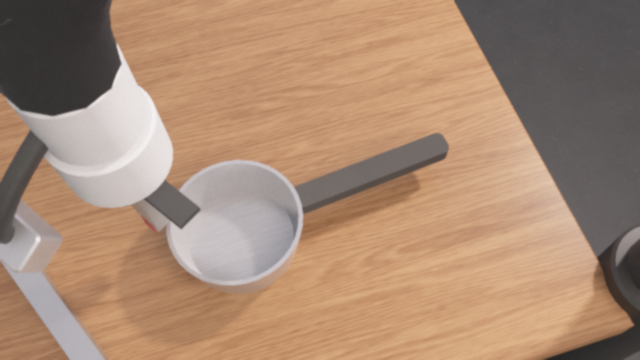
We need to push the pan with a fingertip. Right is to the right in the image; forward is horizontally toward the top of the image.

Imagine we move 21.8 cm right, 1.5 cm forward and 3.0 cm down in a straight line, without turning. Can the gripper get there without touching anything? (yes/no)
no
